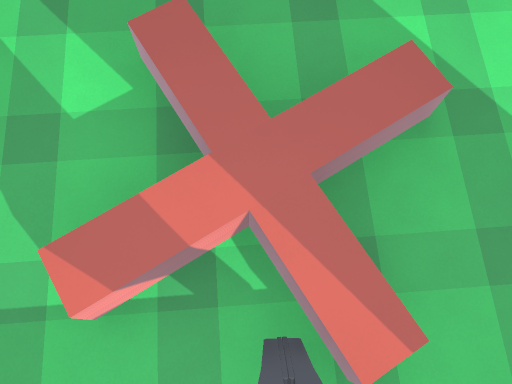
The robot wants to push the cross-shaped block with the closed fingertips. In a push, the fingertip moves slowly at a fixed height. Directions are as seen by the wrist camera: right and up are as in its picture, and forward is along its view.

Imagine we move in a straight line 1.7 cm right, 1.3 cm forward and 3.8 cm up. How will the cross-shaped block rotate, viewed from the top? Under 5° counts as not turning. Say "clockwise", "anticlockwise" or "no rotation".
anticlockwise

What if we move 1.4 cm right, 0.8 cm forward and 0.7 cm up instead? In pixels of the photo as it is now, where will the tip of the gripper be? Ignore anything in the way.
(323, 316)
